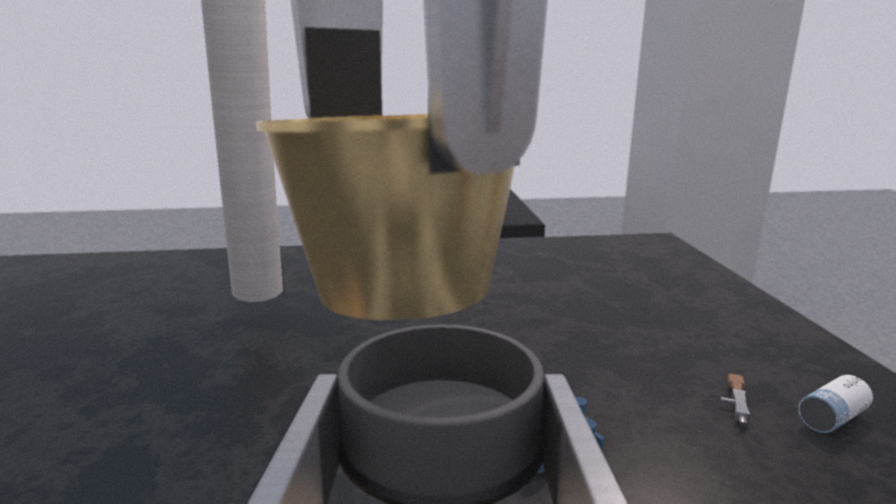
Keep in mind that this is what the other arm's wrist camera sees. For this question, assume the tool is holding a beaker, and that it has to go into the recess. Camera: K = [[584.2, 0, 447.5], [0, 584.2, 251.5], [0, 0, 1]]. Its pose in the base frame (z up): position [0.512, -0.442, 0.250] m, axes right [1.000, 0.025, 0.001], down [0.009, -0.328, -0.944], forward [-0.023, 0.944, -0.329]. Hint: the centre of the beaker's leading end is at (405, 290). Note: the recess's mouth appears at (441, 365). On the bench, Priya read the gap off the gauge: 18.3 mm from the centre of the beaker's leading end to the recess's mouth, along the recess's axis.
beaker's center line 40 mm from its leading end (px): (397, 139)
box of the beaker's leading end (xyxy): [321, 268, 487, 320]
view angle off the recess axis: 62 degrees
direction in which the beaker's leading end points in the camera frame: [0.03, 0.97, 0.24]
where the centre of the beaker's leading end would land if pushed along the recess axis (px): (406, 352)
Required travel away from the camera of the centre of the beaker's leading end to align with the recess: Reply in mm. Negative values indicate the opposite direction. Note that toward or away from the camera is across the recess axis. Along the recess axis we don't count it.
-8
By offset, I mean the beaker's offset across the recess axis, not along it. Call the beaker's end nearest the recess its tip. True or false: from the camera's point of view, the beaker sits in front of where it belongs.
False
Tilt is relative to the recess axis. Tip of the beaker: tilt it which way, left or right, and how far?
2° to the left
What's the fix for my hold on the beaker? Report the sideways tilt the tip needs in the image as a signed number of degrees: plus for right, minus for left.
-2°
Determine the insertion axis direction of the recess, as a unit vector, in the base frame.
[0.00, -0.04, -1.00]
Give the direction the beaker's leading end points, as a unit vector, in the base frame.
[0.04, -0.09, -1.00]
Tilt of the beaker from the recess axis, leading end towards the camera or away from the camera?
towards
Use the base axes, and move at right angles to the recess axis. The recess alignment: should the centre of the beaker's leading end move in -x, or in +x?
+x
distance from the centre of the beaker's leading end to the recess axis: 12 mm
